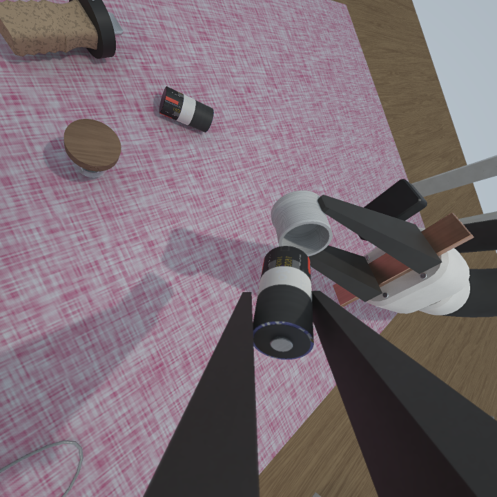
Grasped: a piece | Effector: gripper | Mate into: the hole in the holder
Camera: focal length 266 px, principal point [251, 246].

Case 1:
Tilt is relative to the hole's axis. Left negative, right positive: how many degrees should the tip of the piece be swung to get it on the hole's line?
-9°
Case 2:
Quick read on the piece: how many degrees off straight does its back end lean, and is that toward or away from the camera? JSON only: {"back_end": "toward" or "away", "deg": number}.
{"back_end": "toward", "deg": 16}
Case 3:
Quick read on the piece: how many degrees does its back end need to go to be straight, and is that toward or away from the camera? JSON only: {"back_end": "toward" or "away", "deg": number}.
{"back_end": "away", "deg": 16}
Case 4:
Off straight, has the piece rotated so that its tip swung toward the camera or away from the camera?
Away from the camera
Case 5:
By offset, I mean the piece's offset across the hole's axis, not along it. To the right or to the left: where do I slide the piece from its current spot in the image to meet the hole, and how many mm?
To the right, 14 mm
